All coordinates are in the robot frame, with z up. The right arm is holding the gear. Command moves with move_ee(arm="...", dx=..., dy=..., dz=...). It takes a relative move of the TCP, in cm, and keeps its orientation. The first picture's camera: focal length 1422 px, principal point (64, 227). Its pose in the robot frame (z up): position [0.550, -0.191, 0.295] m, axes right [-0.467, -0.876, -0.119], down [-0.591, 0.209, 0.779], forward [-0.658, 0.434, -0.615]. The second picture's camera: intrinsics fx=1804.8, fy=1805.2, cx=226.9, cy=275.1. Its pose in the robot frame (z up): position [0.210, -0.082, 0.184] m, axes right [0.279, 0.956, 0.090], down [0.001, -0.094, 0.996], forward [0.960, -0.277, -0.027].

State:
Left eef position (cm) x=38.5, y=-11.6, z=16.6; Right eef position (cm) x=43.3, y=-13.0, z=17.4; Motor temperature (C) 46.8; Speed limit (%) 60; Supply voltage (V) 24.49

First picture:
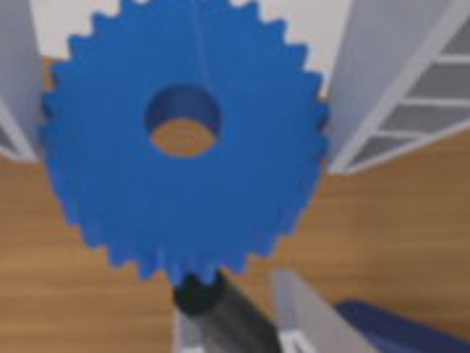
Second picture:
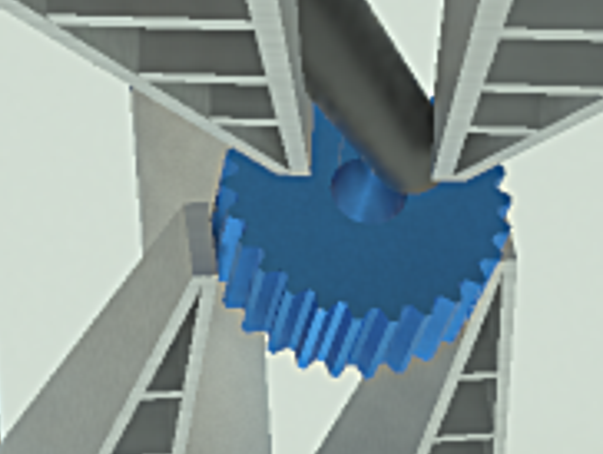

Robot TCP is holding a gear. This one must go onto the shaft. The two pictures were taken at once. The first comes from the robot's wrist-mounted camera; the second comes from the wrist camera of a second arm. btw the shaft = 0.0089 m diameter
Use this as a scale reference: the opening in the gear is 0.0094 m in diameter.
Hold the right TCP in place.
move_ee(arm="right", dx=0.0, dy=0.0, dz=0.0)
